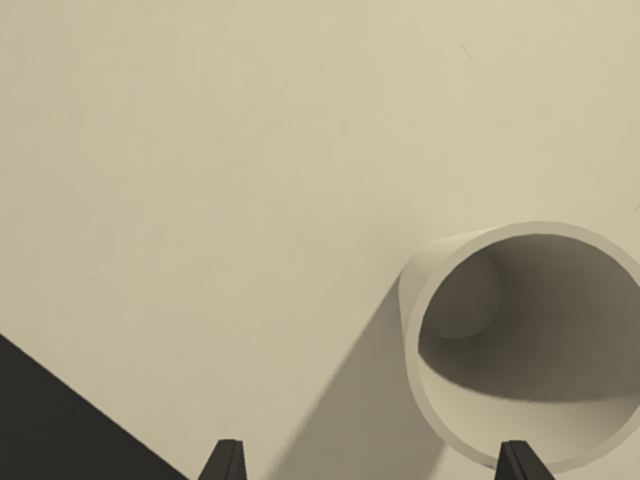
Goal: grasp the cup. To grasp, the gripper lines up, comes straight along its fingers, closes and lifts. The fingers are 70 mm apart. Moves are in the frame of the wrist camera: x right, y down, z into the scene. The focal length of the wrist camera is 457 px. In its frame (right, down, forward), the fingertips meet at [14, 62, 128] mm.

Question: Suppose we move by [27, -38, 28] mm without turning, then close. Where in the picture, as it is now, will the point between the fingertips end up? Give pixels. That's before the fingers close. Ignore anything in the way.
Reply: [440, 311]

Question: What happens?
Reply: It's held firmly, and lifts cleanly.
